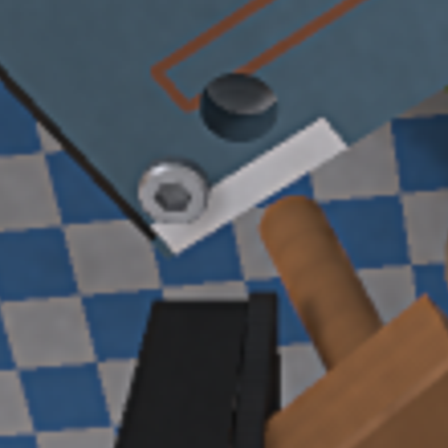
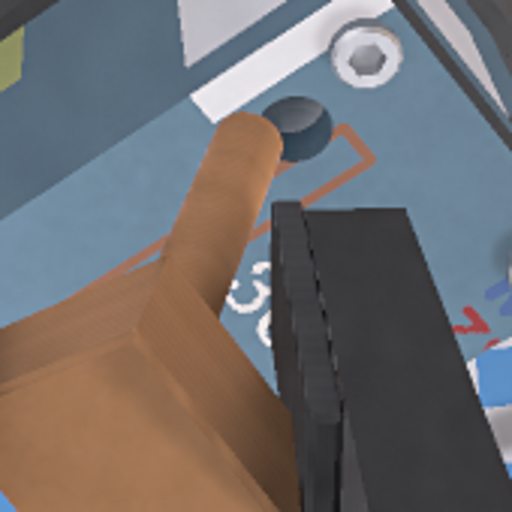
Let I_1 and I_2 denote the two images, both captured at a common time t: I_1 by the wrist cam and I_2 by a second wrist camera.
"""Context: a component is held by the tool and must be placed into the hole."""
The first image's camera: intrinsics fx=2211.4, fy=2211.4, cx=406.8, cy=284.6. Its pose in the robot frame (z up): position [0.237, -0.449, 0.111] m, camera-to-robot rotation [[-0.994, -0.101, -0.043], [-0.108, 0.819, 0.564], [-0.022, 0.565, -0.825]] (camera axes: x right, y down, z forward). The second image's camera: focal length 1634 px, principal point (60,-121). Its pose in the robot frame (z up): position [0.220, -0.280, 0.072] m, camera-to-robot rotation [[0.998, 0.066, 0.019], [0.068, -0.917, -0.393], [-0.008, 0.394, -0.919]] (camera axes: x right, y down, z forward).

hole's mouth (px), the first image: (238,108)
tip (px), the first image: (292,224)
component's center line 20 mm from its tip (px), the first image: (360,357)
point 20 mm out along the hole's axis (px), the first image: (216,238)
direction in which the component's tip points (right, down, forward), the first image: [-0.30, -0.52, 0.80]
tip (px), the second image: (248,141)
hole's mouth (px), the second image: (294,129)
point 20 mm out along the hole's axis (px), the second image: (326,269)
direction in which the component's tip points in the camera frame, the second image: [0.32, -0.41, 0.85]
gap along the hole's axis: 9.9 mm
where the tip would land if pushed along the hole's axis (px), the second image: (237,79)
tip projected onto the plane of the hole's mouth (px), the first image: (299,161)
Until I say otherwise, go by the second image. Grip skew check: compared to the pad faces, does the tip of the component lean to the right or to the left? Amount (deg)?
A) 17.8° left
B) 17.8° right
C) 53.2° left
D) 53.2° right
B
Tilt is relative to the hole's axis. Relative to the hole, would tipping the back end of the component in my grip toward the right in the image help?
Yes
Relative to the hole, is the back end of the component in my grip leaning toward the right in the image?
No
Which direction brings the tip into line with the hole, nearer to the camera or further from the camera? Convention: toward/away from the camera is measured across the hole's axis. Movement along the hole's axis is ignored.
further
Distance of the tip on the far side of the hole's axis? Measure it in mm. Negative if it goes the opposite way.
-6.1
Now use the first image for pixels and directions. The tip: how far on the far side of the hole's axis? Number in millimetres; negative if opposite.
4.4
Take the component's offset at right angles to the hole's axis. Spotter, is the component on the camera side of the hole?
No
